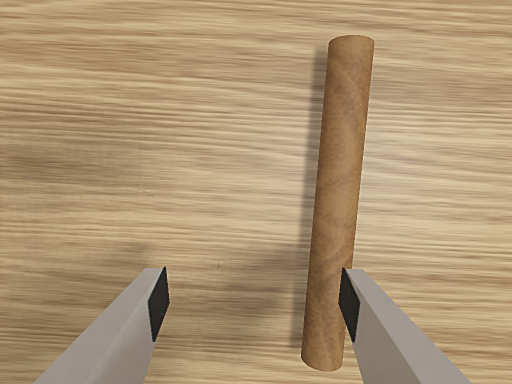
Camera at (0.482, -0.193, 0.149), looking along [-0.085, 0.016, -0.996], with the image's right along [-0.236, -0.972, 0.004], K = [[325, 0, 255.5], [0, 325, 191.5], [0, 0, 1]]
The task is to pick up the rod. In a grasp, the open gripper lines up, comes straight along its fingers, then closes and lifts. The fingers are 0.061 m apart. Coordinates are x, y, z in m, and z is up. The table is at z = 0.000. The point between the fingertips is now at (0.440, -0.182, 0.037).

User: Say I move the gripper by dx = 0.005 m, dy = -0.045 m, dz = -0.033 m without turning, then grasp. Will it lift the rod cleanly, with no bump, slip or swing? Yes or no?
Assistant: Yes
